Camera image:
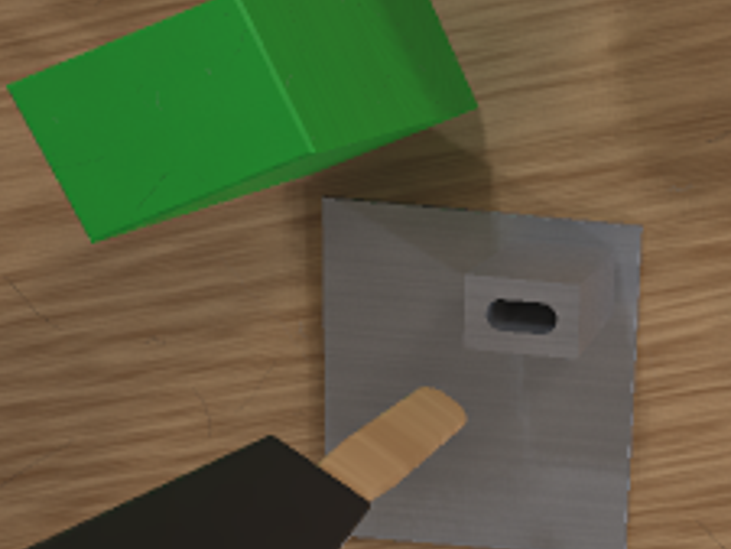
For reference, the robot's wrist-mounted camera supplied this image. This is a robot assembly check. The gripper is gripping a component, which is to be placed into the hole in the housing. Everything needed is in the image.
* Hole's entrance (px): [521, 317]
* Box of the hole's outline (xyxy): [486, 299, 556, 334]
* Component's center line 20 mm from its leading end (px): [412, 429]
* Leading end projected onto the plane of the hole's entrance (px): [463, 386]
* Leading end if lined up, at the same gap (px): [507, 330]
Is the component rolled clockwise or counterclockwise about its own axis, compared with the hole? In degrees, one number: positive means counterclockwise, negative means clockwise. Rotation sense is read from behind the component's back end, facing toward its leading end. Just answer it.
-33
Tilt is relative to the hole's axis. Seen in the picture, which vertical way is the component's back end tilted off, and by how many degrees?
Up, 3°
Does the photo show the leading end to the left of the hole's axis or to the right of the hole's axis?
Left
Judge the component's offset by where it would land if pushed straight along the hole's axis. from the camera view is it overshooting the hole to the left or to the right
to the left
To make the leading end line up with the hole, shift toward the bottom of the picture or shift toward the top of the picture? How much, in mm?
13.6 mm up
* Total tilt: 3 degrees
